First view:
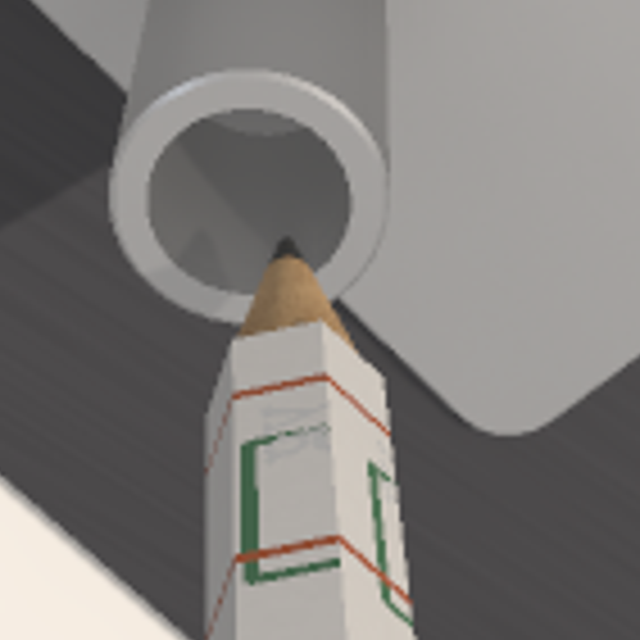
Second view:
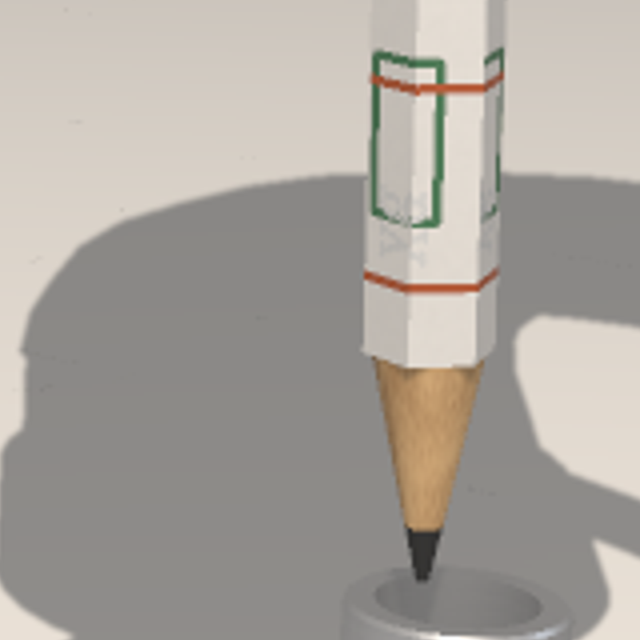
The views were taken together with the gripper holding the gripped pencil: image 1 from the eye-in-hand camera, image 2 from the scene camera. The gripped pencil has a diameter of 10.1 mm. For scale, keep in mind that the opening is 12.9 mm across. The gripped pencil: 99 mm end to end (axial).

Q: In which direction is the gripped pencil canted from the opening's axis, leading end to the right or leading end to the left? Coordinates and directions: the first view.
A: Left
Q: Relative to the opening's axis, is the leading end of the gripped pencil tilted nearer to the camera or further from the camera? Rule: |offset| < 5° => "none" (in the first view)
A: none
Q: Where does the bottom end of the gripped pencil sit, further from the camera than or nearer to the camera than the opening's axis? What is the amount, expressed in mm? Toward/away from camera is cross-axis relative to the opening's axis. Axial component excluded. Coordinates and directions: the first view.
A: Further, 1.7 mm
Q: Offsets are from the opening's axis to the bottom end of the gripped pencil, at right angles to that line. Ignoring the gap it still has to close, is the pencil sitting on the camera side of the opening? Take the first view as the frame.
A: No
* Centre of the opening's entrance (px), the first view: [248, 203]
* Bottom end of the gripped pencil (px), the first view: [286, 244]
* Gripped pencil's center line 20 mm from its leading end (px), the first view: [295, 409]
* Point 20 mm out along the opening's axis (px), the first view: [233, 359]
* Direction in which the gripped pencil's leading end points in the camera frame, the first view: [-0.01, -0.51, 0.86]
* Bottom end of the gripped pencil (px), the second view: [422, 580]
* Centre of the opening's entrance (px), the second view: [458, 600]
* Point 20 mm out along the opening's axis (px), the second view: [475, 352]
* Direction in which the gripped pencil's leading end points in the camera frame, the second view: [0.01, 0.96, 0.27]
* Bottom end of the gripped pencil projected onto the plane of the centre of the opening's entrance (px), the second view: [420, 602]
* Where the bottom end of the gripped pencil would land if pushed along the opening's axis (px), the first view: [287, 231]
